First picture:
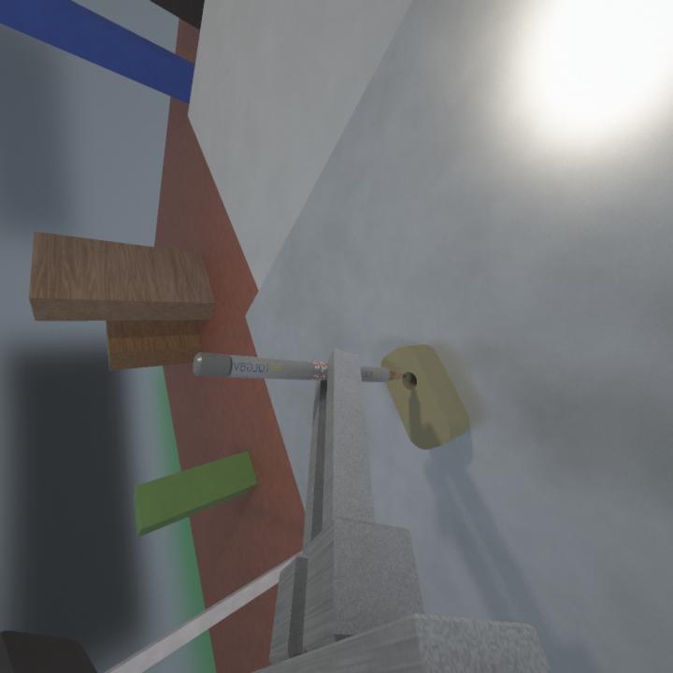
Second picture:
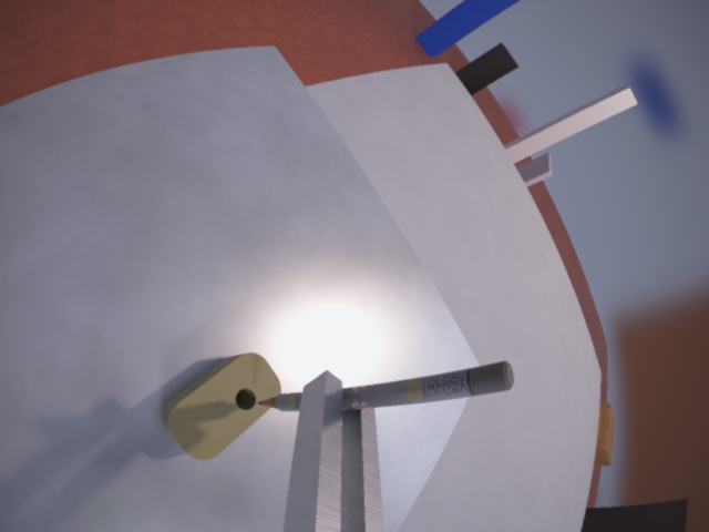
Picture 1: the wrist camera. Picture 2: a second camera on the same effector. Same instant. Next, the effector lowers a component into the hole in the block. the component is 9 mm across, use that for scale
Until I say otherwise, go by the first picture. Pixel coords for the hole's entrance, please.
(409, 380)

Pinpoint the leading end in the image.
(406, 376)

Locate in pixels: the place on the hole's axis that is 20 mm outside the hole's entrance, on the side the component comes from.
(389, 385)

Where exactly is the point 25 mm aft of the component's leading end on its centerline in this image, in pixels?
(379, 374)

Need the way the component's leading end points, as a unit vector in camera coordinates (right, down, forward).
[0.78, 0.12, 0.61]

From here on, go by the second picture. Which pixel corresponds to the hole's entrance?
(245, 399)

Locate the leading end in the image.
(258, 403)

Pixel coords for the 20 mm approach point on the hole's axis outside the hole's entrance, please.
(261, 400)

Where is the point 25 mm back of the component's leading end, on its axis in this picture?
(288, 402)

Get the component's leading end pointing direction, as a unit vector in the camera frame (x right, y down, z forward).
[-0.75, 0.30, 0.59]

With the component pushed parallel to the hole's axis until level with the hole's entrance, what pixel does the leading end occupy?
(253, 402)

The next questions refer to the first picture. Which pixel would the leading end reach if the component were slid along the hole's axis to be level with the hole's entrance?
(412, 374)

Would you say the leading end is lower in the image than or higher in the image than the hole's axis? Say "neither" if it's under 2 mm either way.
higher

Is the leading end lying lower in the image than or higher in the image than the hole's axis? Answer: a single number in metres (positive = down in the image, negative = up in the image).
-0.0033

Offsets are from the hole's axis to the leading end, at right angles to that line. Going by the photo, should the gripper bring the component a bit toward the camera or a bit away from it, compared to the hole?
A bit away from the camera, 3.6 mm.

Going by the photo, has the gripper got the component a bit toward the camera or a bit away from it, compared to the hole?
A bit toward the camera, 3.6 mm.

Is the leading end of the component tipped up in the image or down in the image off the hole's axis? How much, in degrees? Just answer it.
down, 10 degrees

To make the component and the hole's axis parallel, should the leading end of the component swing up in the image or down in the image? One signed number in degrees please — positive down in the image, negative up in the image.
-10
